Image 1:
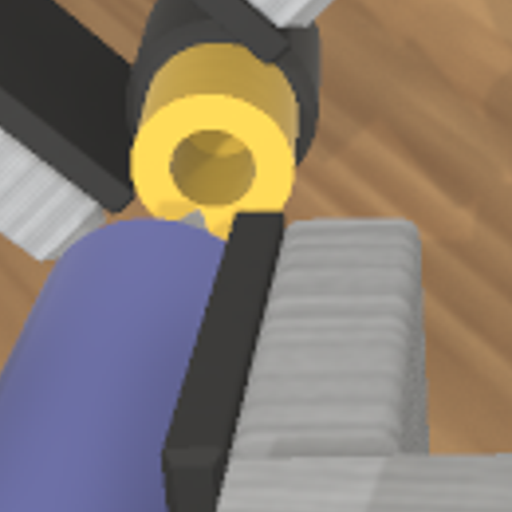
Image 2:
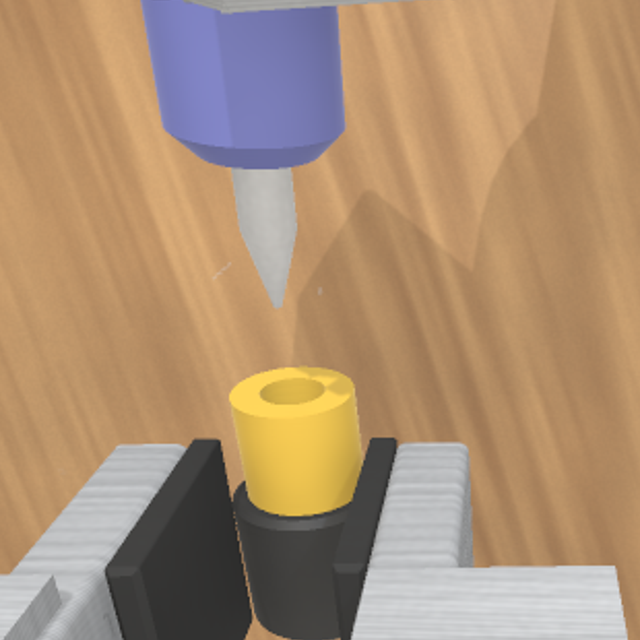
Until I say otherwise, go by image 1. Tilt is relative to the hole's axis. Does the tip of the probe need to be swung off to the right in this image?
No.
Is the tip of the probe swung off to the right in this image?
Yes.
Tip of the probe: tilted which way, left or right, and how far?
4° to the right
